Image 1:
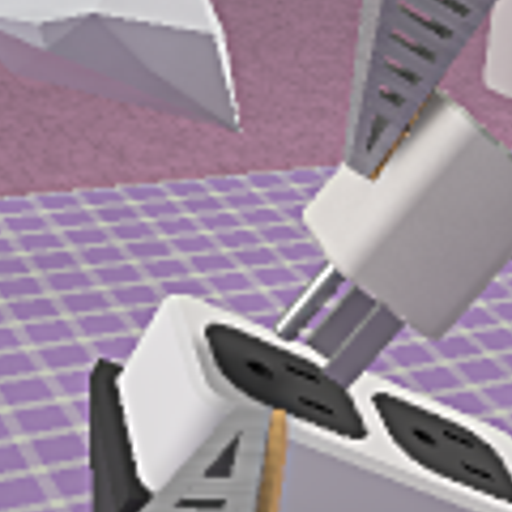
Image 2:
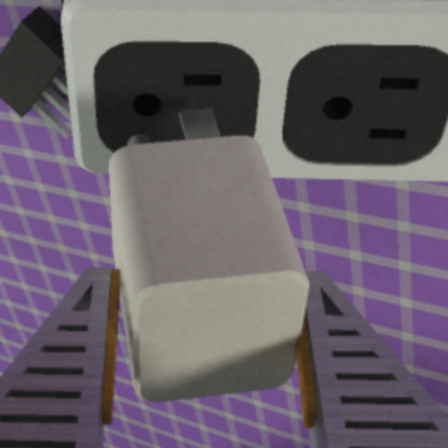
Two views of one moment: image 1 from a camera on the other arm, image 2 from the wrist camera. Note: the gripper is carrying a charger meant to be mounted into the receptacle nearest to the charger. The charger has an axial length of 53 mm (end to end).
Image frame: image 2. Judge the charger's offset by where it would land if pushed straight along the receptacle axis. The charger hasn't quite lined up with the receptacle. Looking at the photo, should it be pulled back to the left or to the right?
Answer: It should be pulled back to the right.
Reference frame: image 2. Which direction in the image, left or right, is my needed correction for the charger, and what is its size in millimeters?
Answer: Right, 1.1 mm
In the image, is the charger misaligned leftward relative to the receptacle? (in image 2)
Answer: Yes
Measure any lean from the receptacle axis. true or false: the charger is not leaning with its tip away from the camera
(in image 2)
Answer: false
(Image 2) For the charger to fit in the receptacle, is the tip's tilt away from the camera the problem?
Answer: Yes
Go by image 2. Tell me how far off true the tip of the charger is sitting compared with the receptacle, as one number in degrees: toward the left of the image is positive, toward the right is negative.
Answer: 11°
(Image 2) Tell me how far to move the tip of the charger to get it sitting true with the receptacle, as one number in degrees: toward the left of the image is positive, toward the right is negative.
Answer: -11°
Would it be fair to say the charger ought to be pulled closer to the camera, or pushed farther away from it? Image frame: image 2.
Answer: pulled
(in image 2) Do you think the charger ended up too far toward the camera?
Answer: No
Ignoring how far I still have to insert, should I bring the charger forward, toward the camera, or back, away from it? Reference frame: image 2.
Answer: I should bring it forward.
